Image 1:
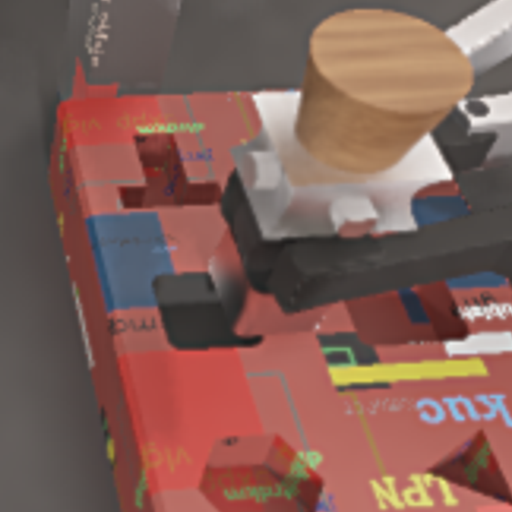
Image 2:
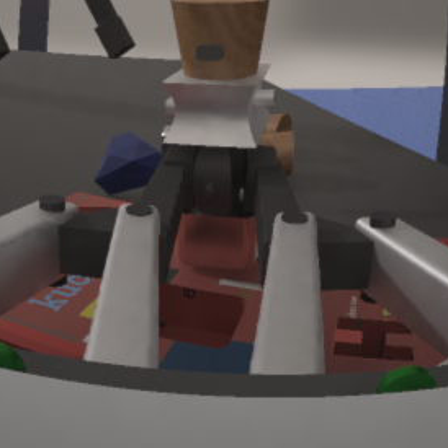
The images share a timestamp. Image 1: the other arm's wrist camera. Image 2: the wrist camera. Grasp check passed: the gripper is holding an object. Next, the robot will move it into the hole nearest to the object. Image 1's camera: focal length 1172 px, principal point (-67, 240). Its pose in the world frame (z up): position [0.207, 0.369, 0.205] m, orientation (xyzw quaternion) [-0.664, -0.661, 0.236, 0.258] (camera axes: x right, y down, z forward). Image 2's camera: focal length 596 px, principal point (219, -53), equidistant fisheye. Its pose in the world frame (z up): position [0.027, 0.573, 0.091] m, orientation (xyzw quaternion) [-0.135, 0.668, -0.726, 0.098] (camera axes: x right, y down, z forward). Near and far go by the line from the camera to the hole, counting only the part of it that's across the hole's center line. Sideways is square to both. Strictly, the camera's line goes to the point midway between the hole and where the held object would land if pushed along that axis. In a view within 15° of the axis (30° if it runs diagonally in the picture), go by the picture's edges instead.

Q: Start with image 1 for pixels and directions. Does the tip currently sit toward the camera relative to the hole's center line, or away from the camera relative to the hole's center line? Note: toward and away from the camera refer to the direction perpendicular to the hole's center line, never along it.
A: Away
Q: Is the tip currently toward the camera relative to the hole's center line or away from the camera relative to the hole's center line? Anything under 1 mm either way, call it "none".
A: Away
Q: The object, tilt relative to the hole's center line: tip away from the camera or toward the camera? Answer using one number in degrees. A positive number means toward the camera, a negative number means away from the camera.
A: -1
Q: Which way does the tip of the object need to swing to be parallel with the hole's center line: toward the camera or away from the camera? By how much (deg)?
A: Toward, 1°
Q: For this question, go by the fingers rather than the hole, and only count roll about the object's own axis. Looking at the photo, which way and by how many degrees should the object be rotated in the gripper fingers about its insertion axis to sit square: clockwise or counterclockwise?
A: counterclockwise, 10°
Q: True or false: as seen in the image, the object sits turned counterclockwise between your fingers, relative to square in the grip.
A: False
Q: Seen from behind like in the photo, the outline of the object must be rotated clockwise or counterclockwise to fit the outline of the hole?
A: clockwise
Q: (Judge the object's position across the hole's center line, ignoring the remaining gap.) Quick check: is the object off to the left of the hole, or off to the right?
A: It's off to the right.
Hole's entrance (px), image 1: (207, 309)
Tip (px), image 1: (262, 296)
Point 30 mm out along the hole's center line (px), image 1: (241, 205)
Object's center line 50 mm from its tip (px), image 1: (358, 119)
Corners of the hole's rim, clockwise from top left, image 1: (148, 274), (241, 269), (268, 346), (170, 352)
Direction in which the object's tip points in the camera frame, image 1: [-0.09, 0.61, 0.79]
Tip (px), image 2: (221, 251)
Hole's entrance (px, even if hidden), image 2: (229, 244)
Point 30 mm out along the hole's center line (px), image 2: (237, 138)
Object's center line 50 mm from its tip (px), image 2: (220, 56)
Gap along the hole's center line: 2.5 mm
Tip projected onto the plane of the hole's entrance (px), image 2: (221, 260)
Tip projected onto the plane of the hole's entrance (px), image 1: (259, 304)
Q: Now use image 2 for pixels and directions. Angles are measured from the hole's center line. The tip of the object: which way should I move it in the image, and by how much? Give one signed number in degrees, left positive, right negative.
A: 4°
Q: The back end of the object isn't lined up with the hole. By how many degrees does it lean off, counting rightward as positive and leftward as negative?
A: -4°
